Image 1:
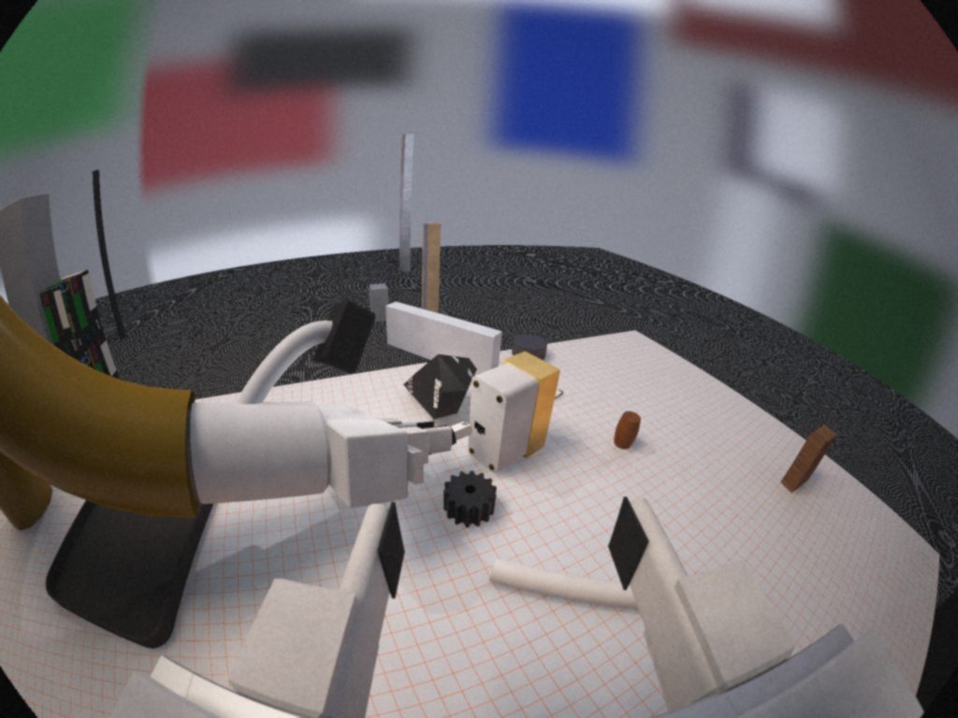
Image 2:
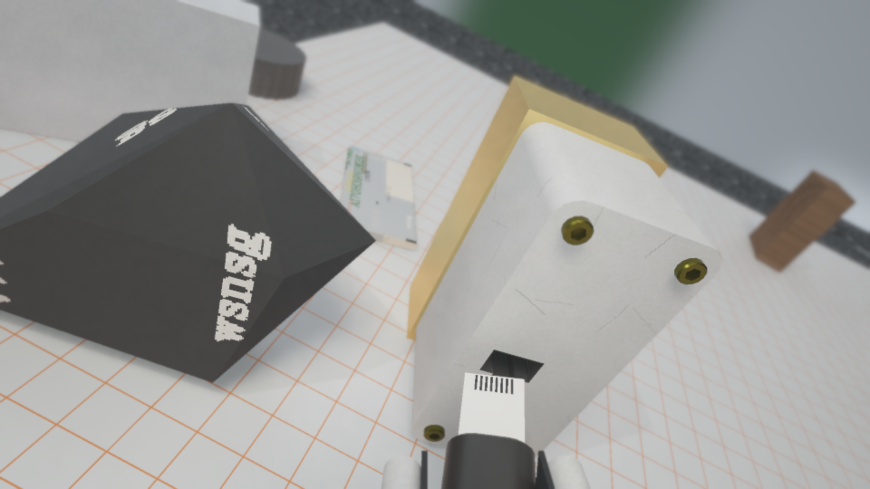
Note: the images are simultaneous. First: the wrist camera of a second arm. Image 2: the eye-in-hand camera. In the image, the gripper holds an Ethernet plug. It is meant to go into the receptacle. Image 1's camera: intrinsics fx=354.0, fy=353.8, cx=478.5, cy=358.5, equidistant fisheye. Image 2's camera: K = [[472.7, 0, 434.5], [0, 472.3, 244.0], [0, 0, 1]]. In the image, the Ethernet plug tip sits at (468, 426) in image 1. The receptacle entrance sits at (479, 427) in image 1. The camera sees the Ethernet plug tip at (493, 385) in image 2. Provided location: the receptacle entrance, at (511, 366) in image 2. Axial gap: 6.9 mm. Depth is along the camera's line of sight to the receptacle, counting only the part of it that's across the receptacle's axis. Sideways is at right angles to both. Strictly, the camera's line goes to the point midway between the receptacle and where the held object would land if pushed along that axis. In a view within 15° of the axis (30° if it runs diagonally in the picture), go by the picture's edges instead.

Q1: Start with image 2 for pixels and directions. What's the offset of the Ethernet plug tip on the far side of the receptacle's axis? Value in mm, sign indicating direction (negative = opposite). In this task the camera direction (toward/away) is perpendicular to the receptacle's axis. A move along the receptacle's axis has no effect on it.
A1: -3.5

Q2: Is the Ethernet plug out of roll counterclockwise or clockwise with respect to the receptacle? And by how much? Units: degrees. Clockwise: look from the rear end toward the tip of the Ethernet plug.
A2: 22 deg counterclockwise

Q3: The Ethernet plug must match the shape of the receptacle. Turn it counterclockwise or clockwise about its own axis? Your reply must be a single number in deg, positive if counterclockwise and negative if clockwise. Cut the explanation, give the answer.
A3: -22

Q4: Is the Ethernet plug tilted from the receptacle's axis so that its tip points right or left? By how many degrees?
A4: 8 deg right
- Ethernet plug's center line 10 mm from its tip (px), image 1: (456, 431)
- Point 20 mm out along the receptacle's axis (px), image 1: (459, 438)
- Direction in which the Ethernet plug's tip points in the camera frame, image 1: [0.83, -0.27, 0.49]
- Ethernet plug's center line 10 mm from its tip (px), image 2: (490, 430)
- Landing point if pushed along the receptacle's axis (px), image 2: (490, 358)
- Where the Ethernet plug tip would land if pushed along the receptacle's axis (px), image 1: (474, 423)

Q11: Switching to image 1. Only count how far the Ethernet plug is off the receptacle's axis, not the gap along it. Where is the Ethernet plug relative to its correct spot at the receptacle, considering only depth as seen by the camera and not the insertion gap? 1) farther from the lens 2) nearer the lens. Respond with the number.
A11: 1

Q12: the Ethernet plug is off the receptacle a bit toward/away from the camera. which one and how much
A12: away, 3.2 mm

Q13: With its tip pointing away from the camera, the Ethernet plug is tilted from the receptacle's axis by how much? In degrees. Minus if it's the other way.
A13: -8

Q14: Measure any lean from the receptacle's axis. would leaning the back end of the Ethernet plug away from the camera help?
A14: no
